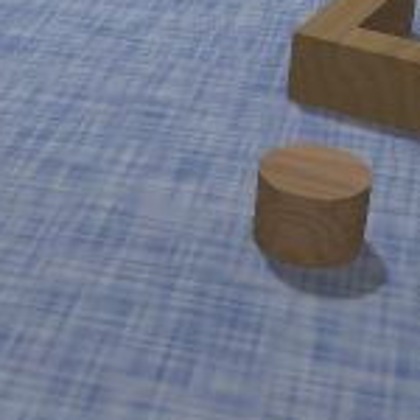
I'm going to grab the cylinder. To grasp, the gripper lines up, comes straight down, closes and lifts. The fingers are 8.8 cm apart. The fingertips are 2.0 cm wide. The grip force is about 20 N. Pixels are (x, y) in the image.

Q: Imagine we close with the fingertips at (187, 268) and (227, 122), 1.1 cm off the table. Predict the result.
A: The fingers miss it, and close on air.
